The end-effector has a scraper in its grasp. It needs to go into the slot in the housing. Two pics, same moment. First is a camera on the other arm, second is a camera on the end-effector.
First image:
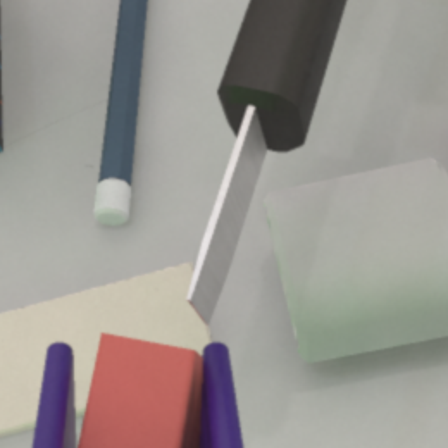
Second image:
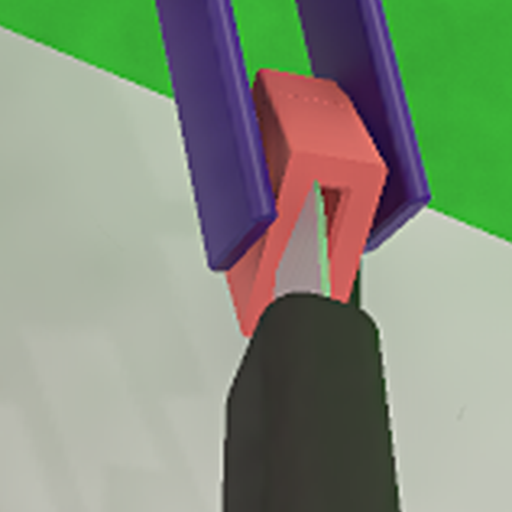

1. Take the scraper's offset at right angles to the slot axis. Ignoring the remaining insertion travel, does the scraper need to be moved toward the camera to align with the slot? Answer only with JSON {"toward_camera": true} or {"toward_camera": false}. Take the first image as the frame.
{"toward_camera": false}

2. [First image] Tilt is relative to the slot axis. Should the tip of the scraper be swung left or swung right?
It should be swung right.

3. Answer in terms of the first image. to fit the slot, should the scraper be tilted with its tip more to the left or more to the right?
right

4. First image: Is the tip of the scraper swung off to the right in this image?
No.

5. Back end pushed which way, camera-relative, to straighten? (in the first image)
Toward the camera.

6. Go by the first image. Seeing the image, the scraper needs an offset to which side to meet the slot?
The left
